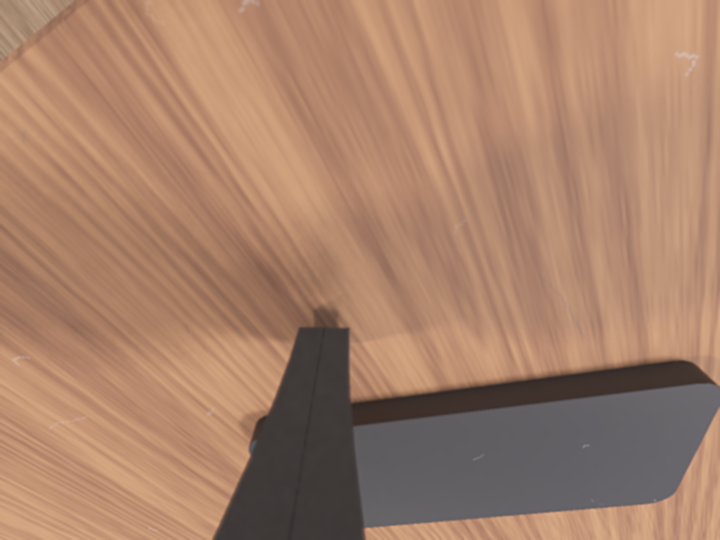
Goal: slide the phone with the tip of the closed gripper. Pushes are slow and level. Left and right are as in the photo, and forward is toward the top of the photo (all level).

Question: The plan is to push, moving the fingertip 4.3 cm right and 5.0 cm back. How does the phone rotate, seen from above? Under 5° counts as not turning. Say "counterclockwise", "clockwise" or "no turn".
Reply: no turn
